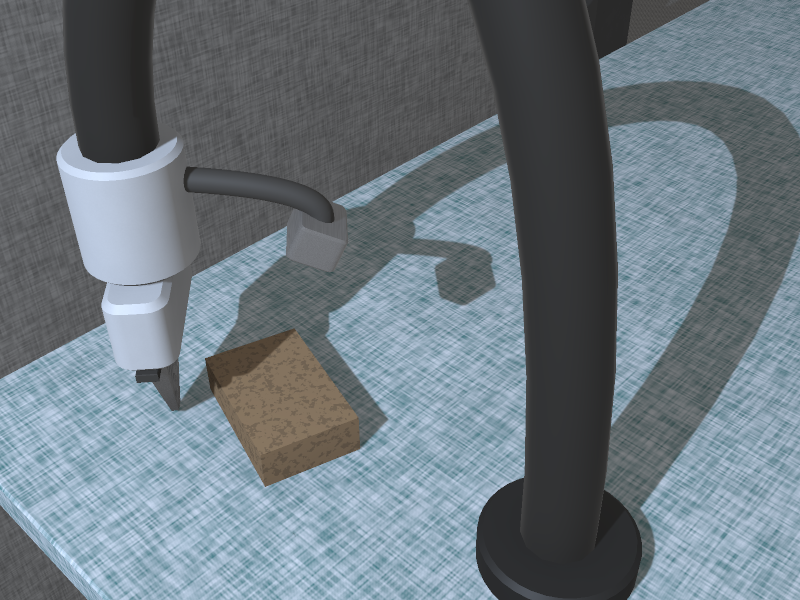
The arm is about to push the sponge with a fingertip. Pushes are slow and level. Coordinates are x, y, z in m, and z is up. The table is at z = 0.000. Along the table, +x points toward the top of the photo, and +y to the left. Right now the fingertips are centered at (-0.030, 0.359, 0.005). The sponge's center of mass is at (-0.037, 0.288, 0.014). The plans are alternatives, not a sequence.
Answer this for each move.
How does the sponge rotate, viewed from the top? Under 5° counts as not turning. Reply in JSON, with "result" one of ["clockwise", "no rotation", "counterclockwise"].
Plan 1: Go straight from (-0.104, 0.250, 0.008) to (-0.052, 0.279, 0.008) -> {"result": "no rotation"}
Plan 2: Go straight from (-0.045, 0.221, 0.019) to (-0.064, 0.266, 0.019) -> {"result": "clockwise"}
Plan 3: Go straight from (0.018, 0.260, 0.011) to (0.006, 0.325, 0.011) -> {"result": "counterclockwise"}
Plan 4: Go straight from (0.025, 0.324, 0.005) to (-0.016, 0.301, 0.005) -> {"result": "no rotation"}
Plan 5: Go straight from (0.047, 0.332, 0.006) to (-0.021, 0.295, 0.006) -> {"result": "no rotation"}
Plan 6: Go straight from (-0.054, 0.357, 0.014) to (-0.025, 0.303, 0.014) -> {"result": "clockwise"}
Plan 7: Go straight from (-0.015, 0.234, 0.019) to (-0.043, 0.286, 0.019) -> {"result": "clockwise"}
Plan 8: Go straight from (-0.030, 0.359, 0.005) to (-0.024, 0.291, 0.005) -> {"result": "clockwise"}
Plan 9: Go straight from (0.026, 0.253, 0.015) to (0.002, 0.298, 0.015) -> {"result": "counterclockwise"}
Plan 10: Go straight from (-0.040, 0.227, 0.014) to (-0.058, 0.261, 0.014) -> {"result": "clockwise"}
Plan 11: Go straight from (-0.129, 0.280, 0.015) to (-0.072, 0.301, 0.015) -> {"result": "clockwise"}
